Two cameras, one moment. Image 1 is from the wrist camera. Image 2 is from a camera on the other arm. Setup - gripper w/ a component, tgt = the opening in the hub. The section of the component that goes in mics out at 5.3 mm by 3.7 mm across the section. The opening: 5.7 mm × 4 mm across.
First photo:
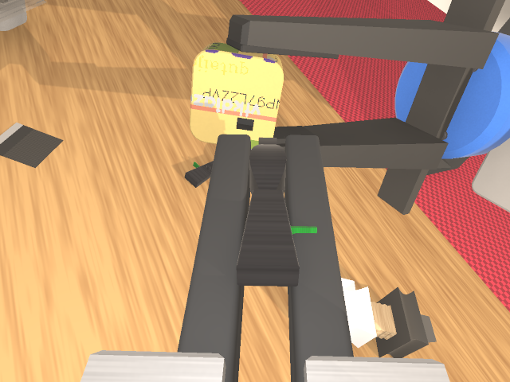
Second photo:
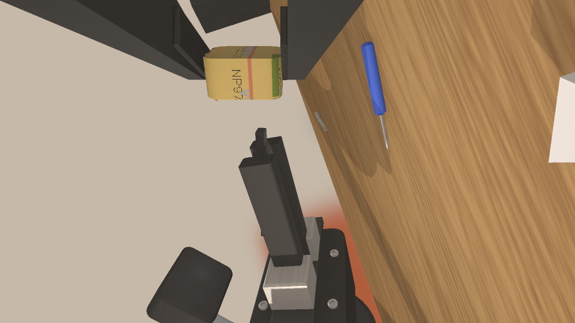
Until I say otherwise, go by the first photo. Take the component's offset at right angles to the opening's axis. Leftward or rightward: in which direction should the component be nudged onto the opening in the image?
Leftward
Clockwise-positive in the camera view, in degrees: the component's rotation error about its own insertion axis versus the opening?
-9°
